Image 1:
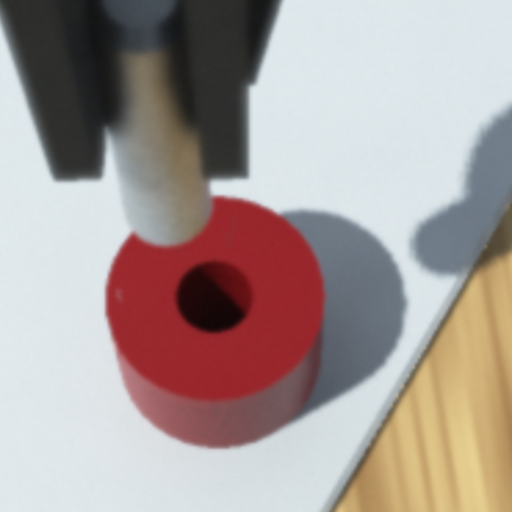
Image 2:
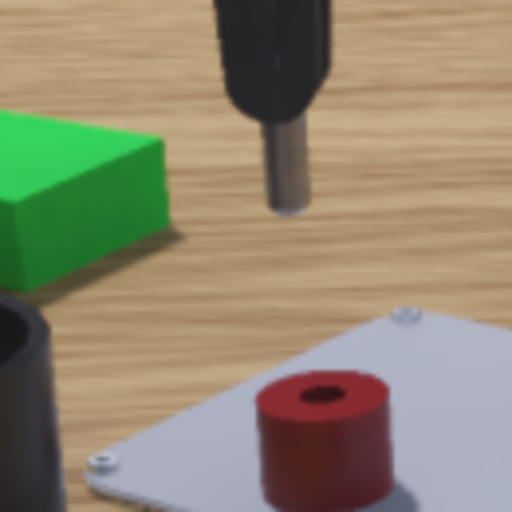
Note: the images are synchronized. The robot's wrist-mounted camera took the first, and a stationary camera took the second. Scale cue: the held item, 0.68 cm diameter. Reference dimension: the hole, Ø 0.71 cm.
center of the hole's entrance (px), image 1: [214, 296]
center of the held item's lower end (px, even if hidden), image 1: [168, 210]
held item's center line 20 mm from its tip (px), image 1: [152, 92]
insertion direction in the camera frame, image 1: [0.03, 0.28, 0.96]
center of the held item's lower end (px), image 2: [289, 211]
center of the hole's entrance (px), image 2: [322, 394]
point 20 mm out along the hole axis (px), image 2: [314, 272]
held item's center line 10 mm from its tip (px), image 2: [285, 148]
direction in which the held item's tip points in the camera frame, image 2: [-0.02, 0.95, 0.32]
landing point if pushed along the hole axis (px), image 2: [301, 388]
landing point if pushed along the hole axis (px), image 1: [186, 335]
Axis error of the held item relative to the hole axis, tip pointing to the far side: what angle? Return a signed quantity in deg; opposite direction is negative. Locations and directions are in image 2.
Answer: 0
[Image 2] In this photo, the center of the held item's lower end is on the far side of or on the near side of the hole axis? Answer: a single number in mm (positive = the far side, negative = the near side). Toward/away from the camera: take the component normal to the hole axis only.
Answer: 3
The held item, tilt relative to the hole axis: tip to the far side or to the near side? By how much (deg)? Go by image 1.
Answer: 0°
